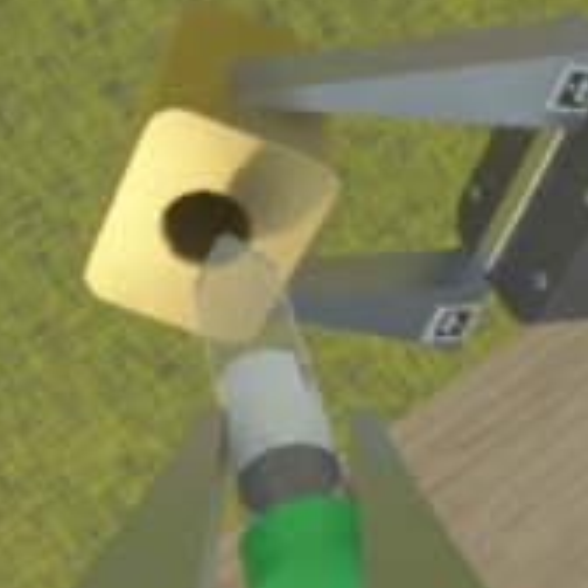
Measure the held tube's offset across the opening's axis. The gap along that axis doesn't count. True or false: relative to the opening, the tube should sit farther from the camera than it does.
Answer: False
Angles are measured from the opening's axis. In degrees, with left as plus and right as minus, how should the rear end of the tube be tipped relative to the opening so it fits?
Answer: +12°
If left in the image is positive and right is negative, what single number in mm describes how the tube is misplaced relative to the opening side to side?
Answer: -5.2 mm
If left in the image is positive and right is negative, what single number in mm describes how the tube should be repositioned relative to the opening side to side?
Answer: +5.2 mm
